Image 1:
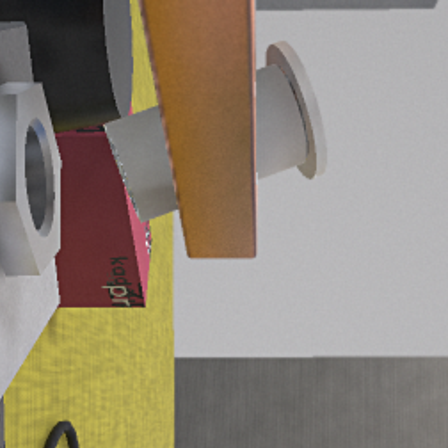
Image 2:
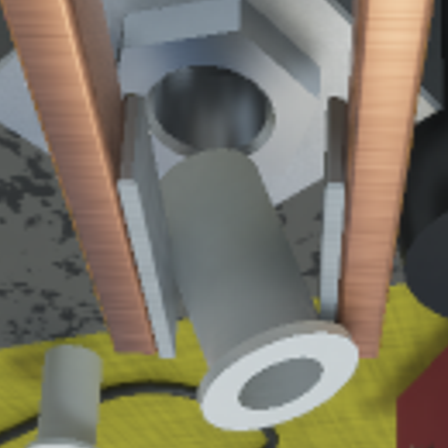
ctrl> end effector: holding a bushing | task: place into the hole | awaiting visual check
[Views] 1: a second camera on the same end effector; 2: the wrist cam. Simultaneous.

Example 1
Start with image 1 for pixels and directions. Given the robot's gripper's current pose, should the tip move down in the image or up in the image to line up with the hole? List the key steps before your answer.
Tip at (122, 174), hole at (40, 178)
Gap along the axis ≈ 14.9 mm
Pushed straight in, it lands at (38, 175)
Its miss has a component of 3.7 px up in the image
Scale that way ≈ 5.89 px/mm
Offset = 3.7 / 5.89 = 0.6 mm
So: Down
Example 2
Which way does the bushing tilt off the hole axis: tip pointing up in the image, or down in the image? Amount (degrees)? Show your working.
Tip at (122, 174)
30 mm back along its center line: (280, 117)
If it were straight, that would be at (292, 173)
The difference has a component of 56.9 px up in the image
At about 5.93 px/mm, that's 56.9 / 5.93 = 9.6 mm
Its rear end leans asin(9.6 / 30) = 19° that way, so its tip points down in the image
So: Down, 19°
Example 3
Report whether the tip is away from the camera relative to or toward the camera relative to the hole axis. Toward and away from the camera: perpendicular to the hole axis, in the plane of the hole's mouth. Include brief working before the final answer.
Image 1: tip at (122, 174), hole at (40, 178)
Image 2: tip at (204, 193), hole at (209, 116)
Let g be the gap along the axis, d the offset away from image 1's camera, and s the offset downward in image 1
s ≈ -0.6 mm
In image 1 it looks 14.2 mm out along the axis: 0.97 g + 0.24 d = 14.2
In image 2 it looks -0.1 mm across the axis (right is positive): 0.61 d - 0.79 s = -0.1
Solving: g = 14.9 mm, d = -0.9 mm
So: Toward
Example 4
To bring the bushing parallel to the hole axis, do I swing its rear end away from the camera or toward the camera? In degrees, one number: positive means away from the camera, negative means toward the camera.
-11
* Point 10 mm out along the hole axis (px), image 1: (96, 178)
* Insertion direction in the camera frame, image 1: [-1.00, 0.00, 0.01]
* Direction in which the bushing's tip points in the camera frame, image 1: [-0.93, 0.36, -0.08]
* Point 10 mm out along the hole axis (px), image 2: (206, 171)
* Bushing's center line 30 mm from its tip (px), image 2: (271, 361)
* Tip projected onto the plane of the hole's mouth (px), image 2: (209, 111)
